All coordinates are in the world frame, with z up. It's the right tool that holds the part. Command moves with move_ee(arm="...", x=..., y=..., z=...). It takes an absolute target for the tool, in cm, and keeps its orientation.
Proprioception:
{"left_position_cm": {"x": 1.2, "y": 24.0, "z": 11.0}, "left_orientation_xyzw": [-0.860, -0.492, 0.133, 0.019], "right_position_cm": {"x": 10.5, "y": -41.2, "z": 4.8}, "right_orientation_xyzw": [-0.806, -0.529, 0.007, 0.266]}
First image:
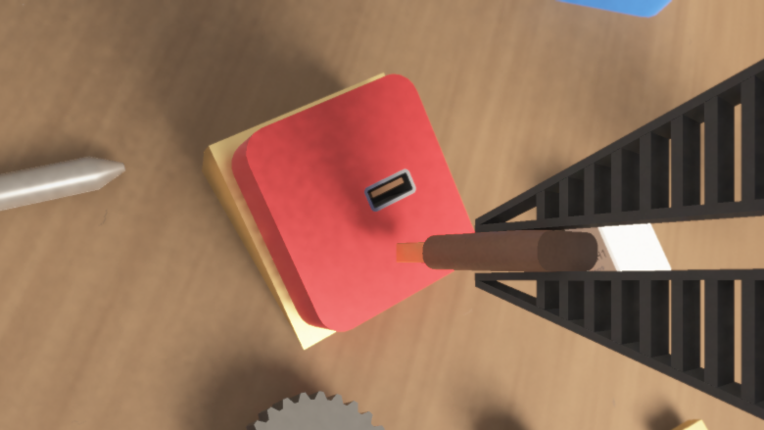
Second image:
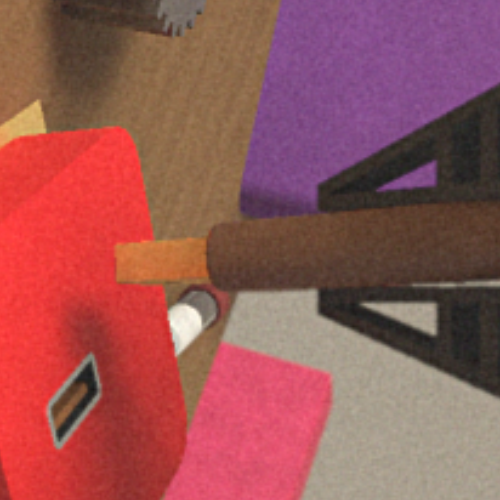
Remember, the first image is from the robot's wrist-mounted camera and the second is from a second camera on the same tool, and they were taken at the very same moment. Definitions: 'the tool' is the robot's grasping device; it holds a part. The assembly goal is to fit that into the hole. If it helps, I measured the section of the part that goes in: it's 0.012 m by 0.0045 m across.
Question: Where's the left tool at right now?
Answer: {"x": 1.2, "y": 24.0, "z": 11.0}
